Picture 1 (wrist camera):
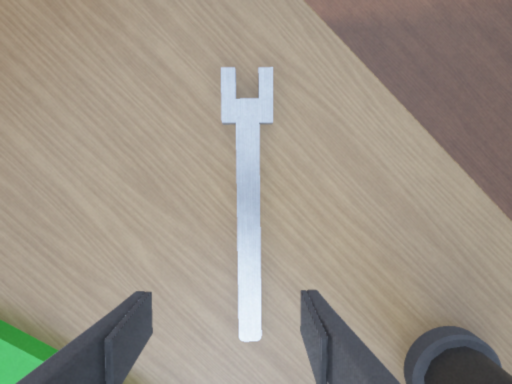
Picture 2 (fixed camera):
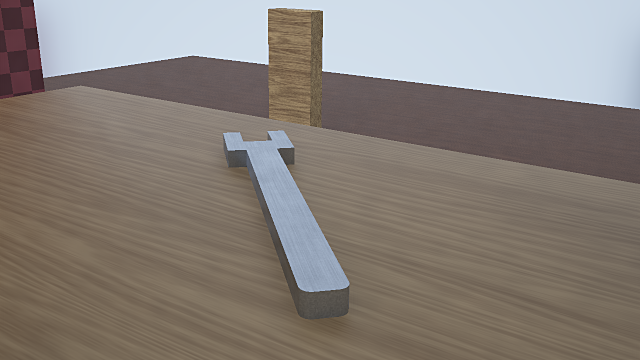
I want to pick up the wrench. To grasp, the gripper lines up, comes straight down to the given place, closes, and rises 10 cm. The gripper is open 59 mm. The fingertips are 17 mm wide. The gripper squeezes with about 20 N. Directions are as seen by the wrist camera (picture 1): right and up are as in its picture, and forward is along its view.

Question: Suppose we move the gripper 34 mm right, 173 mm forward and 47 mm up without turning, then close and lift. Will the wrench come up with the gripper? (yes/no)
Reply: no
